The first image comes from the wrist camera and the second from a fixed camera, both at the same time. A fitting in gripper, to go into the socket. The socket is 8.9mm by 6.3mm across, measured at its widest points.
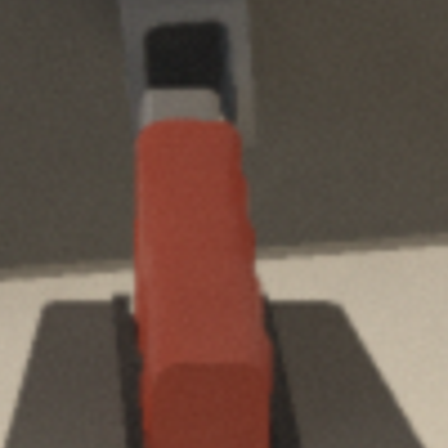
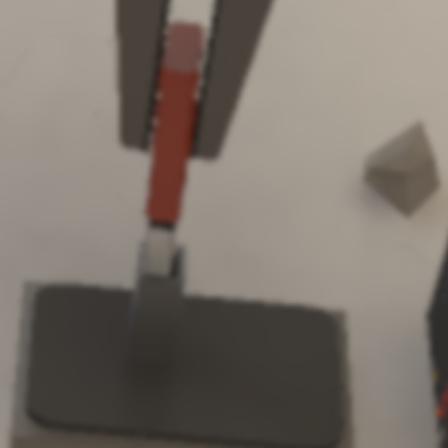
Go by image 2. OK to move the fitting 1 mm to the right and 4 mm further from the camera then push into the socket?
No. Twist the fitting 5.1 degrees anticlockwise, as seen from its rear end. Then make that move, and slide it straight in.

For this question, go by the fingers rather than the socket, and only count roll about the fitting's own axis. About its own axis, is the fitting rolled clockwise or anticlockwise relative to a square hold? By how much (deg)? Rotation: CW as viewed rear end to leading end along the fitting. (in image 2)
0.0 degrees
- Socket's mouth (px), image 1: (190, 79)
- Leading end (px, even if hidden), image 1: (179, 139)
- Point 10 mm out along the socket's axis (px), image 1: (198, 131)
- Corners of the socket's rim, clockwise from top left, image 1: (144, 27), (228, 20), (235, 129), (152, 136)
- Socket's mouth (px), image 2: (162, 262)
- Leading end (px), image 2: (157, 262)
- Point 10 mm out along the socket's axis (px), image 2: (168, 224)
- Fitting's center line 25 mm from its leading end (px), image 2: (169, 163)
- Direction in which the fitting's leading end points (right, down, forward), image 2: [-0.03, 0.74, 0.68]
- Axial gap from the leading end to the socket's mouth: 3 mm
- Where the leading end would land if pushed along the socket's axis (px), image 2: (156, 273)
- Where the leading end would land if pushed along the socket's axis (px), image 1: (177, 124)

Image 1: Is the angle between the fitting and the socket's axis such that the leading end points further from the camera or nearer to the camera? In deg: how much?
0.9 degrees further

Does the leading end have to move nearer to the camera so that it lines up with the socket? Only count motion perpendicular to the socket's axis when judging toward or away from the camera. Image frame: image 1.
Yes
